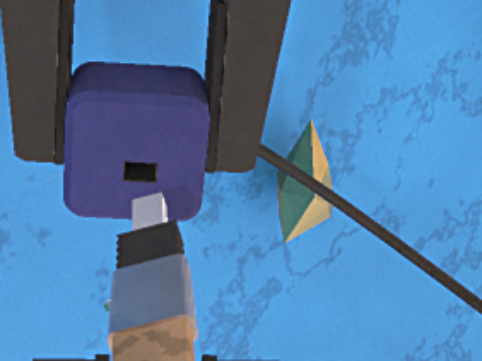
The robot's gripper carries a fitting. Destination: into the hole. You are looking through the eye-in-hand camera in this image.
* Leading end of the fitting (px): [149, 203]
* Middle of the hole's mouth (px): [140, 172]
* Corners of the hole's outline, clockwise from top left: [124, 162], [156, 164], [155, 182], [123, 180]
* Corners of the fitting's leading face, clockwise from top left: [132, 199], [161, 191], [166, 206], [137, 214]
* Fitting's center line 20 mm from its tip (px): [151, 267]
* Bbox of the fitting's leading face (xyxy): [132, 191, 166, 214]
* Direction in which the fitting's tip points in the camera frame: [0.00, -0.42, 0.91]
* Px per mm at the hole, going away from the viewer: 5.3
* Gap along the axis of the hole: 11.1 mm
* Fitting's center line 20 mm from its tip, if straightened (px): [151, 267]
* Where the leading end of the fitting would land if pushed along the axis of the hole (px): [148, 173]
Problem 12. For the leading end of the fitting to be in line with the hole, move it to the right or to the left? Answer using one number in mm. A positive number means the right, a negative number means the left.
-1.5
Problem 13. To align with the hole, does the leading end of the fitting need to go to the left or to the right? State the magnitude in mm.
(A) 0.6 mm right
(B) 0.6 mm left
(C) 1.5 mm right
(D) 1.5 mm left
D
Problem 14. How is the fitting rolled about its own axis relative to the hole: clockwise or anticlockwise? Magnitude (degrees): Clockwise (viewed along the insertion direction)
20 degrees anticlockwise
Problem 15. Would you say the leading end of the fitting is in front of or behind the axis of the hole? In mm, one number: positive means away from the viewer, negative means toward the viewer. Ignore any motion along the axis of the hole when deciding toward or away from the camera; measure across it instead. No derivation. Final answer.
0.2
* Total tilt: 0 degrees
